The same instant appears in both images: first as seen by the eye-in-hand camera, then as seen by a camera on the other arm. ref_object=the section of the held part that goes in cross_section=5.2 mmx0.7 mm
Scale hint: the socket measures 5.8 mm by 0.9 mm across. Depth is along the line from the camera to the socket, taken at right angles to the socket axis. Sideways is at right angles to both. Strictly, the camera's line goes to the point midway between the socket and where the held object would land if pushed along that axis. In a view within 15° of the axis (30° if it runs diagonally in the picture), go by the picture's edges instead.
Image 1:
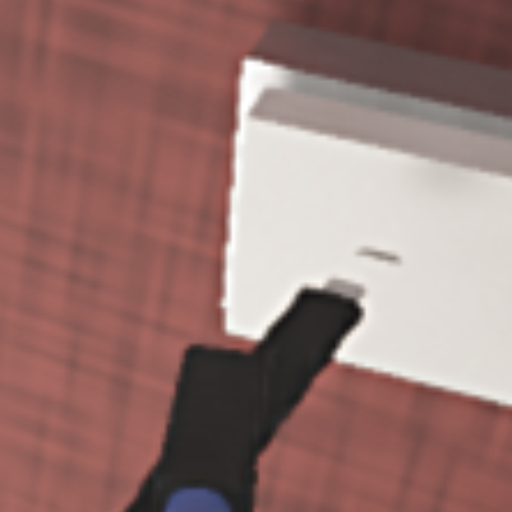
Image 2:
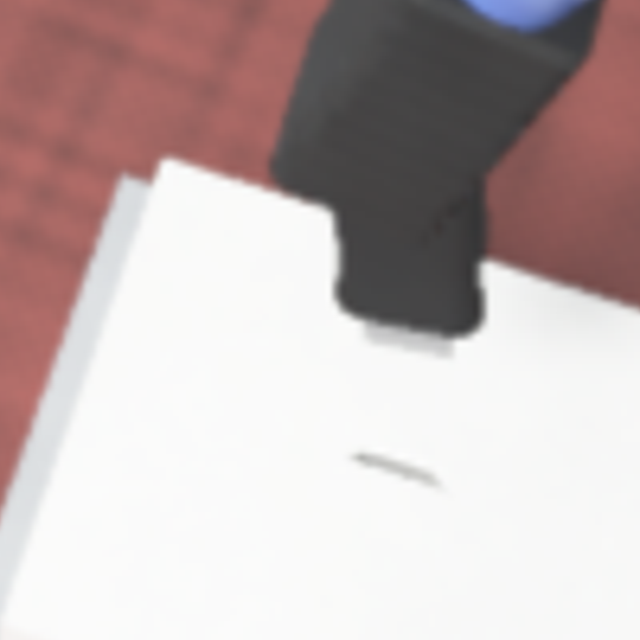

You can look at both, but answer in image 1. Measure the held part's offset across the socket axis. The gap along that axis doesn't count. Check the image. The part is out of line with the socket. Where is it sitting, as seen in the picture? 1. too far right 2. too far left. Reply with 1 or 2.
2

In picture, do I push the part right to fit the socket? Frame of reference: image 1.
Yes

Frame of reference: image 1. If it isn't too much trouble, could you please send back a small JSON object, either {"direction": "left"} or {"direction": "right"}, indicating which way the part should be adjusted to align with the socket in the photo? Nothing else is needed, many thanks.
{"direction": "right"}

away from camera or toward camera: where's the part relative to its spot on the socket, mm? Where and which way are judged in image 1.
toward camera, 1.7 mm

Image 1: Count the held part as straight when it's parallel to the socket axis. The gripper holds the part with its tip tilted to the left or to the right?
The tip is tilted to the right.
